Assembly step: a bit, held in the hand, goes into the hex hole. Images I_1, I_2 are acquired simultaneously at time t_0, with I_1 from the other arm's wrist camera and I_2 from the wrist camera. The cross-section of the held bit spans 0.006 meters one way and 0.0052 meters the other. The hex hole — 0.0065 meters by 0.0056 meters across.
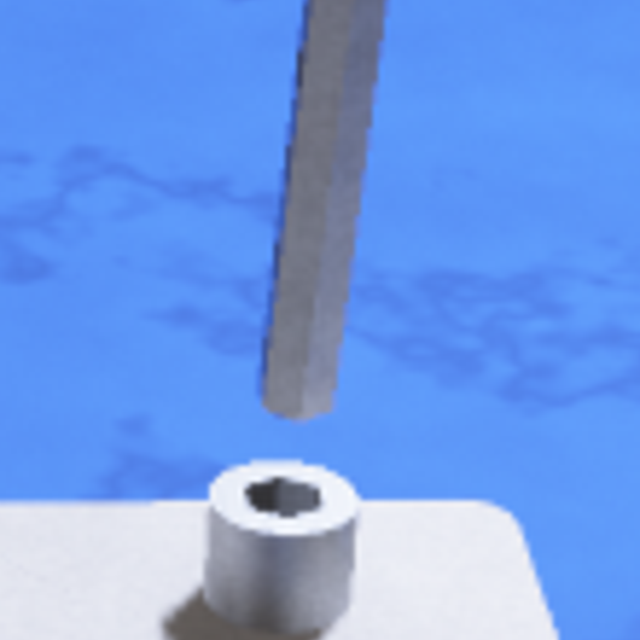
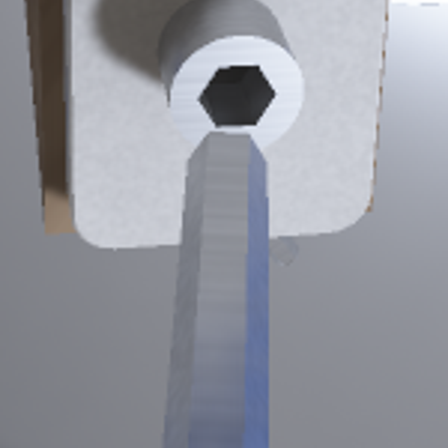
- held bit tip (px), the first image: [295, 400]
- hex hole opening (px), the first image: [283, 497]
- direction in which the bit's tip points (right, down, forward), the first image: [-0.10, 0.85, 0.52]
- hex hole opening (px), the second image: [237, 96]
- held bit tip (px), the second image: [227, 159]
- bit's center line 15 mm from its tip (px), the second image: [222, 287]
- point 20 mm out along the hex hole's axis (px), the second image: [288, 242]
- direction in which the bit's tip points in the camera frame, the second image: [0.03, -0.41, 0.91]
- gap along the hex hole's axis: 9.2 mm
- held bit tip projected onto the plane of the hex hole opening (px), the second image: [208, 98]
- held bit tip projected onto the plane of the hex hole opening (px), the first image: [287, 513]
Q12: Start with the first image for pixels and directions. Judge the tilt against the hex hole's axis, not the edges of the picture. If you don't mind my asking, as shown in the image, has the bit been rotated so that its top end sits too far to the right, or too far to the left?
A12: Its top end sits 3° too far to the right.
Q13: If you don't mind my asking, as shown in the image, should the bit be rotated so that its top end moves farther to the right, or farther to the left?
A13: Its top end should move 3° farther to the left.
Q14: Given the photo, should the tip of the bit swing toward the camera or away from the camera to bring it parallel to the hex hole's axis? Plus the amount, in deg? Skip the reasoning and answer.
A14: toward, 11°
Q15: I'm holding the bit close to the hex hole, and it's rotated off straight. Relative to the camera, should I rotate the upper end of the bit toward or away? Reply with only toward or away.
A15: away
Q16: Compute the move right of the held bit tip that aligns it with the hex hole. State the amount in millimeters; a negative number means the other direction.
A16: -0.4
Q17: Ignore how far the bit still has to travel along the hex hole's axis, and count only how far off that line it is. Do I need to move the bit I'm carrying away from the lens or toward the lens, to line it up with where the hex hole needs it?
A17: I need to move it away from the lens.
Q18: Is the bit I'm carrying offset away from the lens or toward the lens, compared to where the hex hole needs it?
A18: It's offset toward the lens.
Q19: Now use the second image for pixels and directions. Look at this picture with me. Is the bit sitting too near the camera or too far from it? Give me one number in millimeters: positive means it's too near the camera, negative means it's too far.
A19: +0.7 mm
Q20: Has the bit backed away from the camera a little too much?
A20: No
